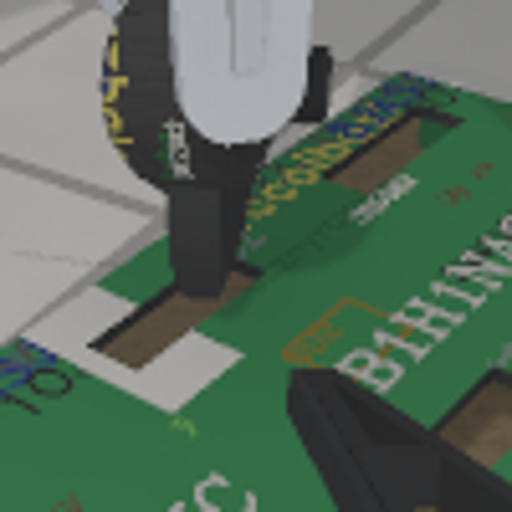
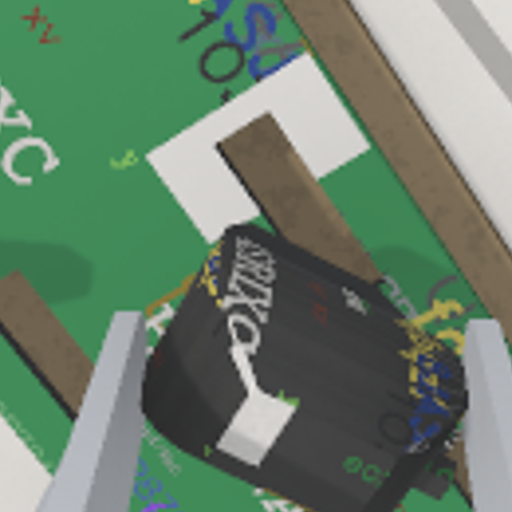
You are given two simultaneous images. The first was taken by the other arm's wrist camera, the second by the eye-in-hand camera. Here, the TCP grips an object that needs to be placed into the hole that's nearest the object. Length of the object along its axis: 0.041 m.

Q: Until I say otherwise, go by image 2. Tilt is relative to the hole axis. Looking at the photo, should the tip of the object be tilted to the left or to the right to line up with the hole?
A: To the right.
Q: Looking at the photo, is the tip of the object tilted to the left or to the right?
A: To the left.
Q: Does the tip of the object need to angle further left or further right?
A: Further right
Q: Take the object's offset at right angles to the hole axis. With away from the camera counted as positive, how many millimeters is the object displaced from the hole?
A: 5 mm
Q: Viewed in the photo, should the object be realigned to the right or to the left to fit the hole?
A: Left
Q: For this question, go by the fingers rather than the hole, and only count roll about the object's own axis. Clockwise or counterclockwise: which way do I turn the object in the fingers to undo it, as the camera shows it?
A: counterclockwise
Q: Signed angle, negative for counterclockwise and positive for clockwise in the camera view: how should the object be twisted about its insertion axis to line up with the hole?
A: 27°
